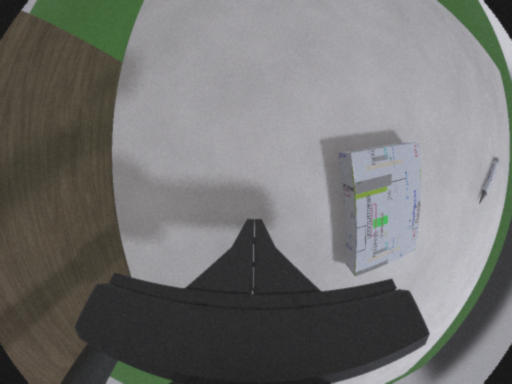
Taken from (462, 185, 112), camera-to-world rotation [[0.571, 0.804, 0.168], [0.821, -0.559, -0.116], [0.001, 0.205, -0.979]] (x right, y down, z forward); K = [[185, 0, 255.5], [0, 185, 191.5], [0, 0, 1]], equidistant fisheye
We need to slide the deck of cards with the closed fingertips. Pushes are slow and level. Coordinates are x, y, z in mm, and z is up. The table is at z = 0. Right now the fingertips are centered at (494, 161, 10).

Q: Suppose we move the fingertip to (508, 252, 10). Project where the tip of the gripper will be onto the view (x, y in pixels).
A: (381, 159)

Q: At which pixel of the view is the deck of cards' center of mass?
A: (385, 208)

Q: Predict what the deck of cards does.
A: It slides, and turns clockwise by about 30° (seen from above).

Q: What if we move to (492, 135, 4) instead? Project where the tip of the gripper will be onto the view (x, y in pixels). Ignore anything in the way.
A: (220, 237)

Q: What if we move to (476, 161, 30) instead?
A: (231, 208)

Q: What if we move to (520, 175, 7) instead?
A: (295, 240)

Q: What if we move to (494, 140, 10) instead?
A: (226, 241)
